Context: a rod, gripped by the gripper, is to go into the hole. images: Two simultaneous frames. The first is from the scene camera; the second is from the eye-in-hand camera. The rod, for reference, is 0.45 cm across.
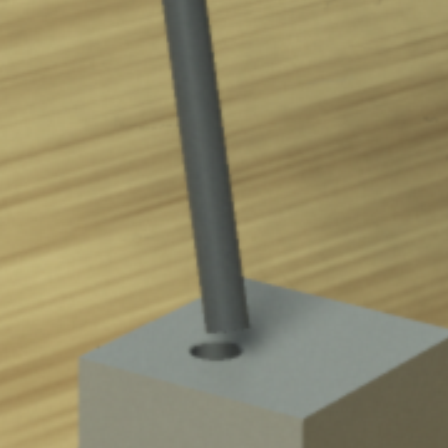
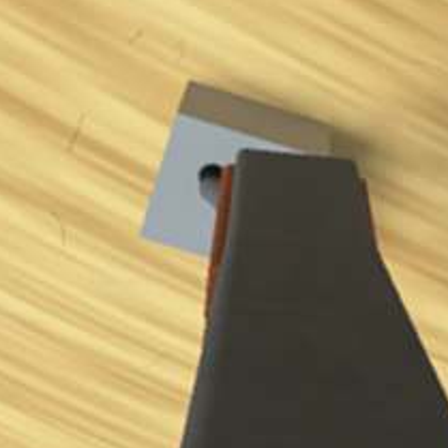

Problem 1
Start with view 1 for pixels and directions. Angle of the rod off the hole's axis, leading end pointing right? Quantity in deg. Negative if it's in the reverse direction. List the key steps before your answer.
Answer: Leading end at (228, 331)
30 mm back along its center line: (189, 38)
If it were straight, that would be at (233, 46)
The difference has a component of 45.5 px left
At about 10.01 px/mm, that's 45.5 / 10.01 = 4.5 mm
Its tail end leans asin(4.5 / 30) = 9° that way, so its leading end points right
=> 9
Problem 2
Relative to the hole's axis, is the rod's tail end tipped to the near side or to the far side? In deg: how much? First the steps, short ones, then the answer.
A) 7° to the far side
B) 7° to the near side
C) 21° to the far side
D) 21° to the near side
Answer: If it were straight, the rod would be seen about 69° from end-on
It's seen about 90° from end-on
Its tail end leans 90 - 69 = 21° to the far side, so its leading end points to the near side
=> C
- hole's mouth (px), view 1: (215, 350)
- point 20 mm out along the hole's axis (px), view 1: (219, 163)
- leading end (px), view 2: (211, 188)
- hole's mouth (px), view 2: (212, 176)
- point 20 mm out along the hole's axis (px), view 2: (202, 227)
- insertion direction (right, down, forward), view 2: [0.03, -0.23, 0.97]
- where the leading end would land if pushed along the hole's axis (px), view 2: (212, 183)
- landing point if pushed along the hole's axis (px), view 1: (227, 352)
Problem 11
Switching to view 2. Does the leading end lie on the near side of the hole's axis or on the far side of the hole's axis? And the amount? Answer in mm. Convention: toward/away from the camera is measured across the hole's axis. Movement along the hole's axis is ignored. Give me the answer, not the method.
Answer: far side, 1.3 mm
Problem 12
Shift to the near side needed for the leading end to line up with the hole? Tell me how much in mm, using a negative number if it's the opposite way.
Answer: 1.3
